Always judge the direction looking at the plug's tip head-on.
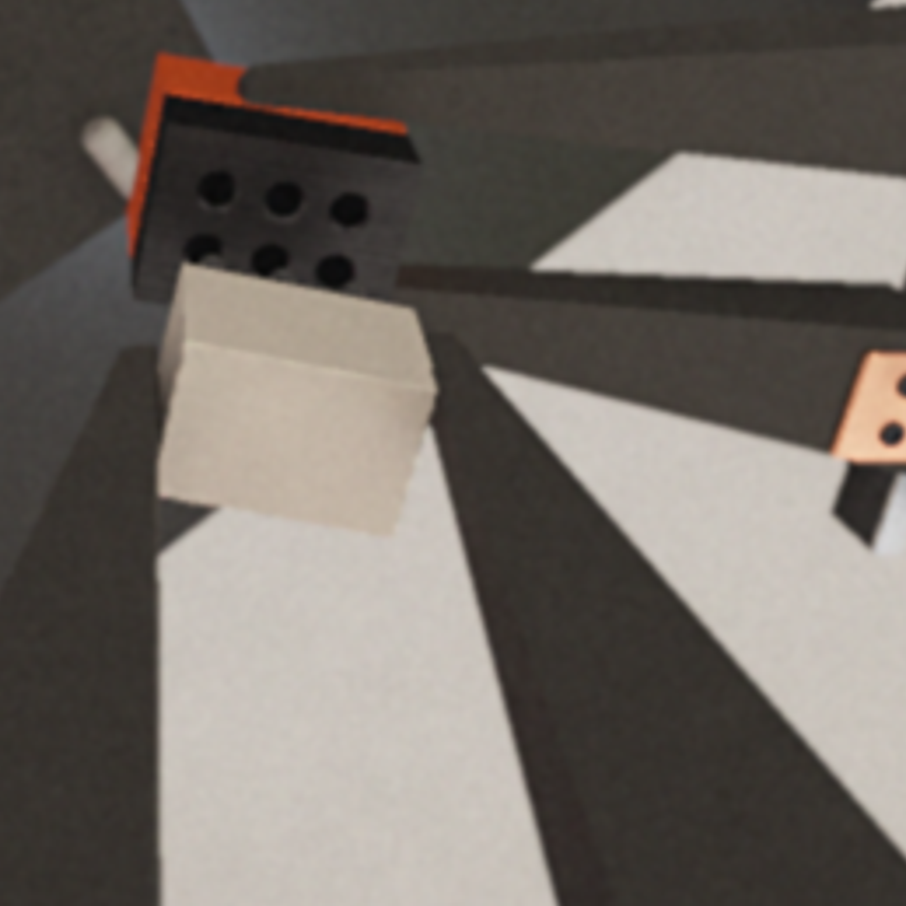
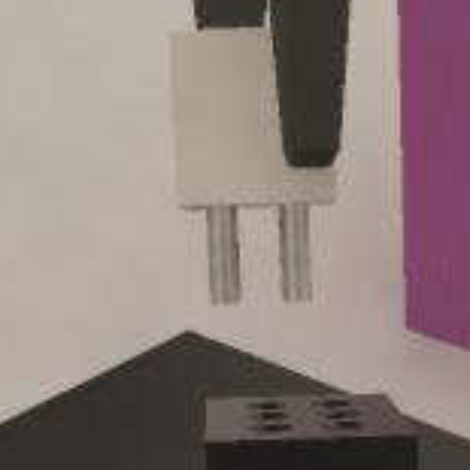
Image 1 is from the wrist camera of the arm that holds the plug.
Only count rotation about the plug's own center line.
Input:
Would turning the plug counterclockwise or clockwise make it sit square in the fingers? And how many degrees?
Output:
clockwise, 15°
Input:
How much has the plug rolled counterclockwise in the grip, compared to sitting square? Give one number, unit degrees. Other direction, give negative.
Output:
15
